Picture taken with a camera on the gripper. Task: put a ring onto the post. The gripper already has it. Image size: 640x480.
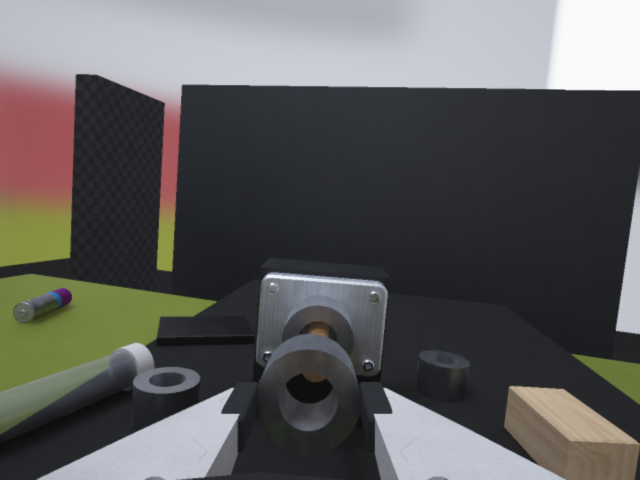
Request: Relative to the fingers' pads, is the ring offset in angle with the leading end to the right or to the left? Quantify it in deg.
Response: 0 deg
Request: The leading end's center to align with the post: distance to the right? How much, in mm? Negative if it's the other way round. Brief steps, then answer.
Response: Leading end at (309, 378), post at (315, 368)
Gap along the axis ≈ 5.3 mm
Pushed straight on, it lands at (310, 371)
Its miss has a component of 4.9 px to the left
Scale that way ≈ 3.22 px/mm
Offset = 4.9 / 3.22 = 1.5 mm
Answer: 1.5
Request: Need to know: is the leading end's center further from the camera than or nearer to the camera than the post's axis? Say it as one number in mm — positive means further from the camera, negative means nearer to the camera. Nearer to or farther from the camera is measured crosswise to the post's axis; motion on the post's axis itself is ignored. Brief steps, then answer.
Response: Leading end at (309, 378), post at (315, 368)
Gap along the axis ≈ 5.3 mm
Pushed straight on, it lands at (310, 371)
Its miss has a component of 3.3 px further from the camera
Scale that way ≈ 3.12 px/mm
Offset = 3.3 / 3.12 = 1.1 mm
Answer: 1.1
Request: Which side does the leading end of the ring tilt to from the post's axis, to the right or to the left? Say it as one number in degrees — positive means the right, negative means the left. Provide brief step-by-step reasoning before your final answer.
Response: Leading end at (309, 378)
10 mm back along its center line: (309, 390)
If it were straight, that would be at (308, 393)
The difference has a component of 0.5 px to the right
At about 3.64 px/mm, that's 0.5 / 3.64 = 0.1 mm
Its rear end leans asin(0.1 / 10) = 1° that way, so its leading end points to the left
Answer: -1
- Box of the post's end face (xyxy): [302, 355, 329, 382]
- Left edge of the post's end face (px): (302, 367)
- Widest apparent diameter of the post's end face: 28 px
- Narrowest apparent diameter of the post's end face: 26 px
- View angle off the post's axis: 22 deg
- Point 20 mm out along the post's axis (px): (313, 398)
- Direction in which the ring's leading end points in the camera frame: [0.00, 0.00, 1.00]
